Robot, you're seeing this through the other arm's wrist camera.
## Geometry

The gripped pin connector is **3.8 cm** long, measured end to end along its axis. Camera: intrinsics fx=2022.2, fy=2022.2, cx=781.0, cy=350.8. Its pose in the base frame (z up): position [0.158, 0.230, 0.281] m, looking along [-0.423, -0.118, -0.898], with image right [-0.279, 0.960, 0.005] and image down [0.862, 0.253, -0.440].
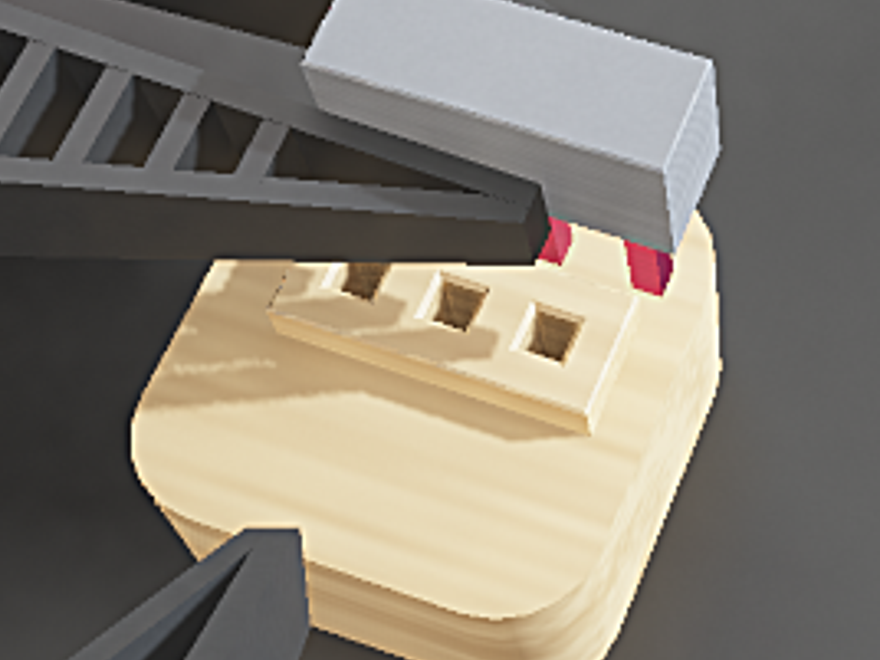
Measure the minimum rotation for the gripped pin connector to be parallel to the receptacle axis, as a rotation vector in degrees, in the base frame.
[-1, -1, 0]

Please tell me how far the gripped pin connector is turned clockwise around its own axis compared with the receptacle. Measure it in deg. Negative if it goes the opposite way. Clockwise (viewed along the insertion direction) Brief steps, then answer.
Across its bottom, its midline runs from (439, 213) to (668, 284)
Matched to the receptacle, that would run from (439, 213) to (668, 284)
So it's rolled about 0°
Answer: 0

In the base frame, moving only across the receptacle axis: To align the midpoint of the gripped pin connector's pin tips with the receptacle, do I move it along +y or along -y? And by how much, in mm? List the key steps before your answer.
Move right ≈ -12.5 mm, along [-0.53, 0.85, 0.00]
Move to the far side ≈ 2.7 mm, along [-0.85, -0.53, 0.00]
y: -12.5 × 0.85 + 2.7 × -0.53 = -12.1 mm
Answer: -y, 12.1 mm

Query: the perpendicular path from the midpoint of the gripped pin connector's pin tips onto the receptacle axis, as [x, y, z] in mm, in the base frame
[4.3, -12.1, 0.0]

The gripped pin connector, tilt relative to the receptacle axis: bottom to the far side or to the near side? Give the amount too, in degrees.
far side, 1 degree

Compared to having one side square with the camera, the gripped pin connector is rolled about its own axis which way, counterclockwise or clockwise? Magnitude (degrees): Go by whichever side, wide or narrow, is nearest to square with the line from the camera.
clockwise, 35 degrees

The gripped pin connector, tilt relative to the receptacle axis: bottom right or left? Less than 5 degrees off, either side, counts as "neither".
neither

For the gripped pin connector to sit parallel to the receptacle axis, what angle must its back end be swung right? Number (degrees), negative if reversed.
+1

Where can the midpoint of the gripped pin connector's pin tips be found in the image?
(552, 248)

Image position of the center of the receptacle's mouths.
(452, 302)

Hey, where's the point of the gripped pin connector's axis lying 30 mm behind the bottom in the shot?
(516, 104)

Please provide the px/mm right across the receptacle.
8.7

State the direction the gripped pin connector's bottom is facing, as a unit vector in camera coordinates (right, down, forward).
[0.02, 0.42, 0.91]

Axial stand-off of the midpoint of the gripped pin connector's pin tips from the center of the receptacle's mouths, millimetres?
11.7 mm

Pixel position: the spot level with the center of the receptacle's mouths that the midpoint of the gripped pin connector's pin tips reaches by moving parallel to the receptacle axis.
(562, 296)
